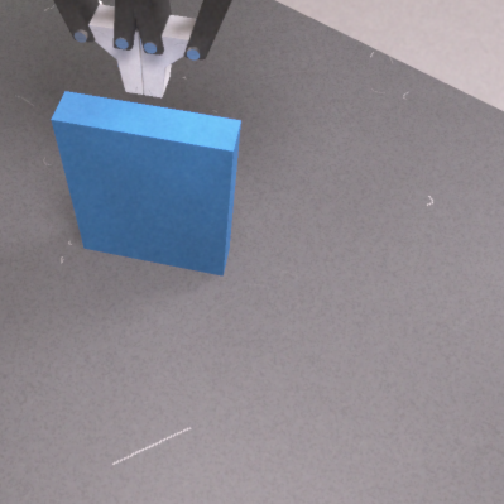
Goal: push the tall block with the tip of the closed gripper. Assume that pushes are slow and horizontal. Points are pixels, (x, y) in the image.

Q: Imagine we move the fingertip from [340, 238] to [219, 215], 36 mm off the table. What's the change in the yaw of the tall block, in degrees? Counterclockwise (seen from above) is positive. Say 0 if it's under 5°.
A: 0
